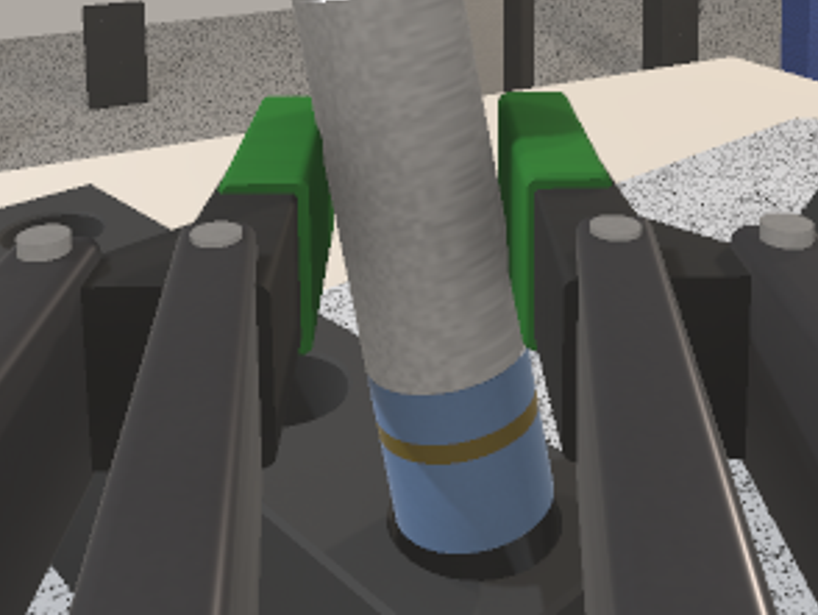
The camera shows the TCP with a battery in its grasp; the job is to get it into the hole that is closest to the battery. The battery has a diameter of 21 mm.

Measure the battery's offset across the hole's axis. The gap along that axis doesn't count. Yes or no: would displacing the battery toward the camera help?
No
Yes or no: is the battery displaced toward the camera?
Yes
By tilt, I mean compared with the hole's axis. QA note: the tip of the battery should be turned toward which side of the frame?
Left
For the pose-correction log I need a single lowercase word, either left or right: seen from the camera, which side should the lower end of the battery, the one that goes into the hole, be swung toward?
left
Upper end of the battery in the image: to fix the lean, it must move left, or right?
right
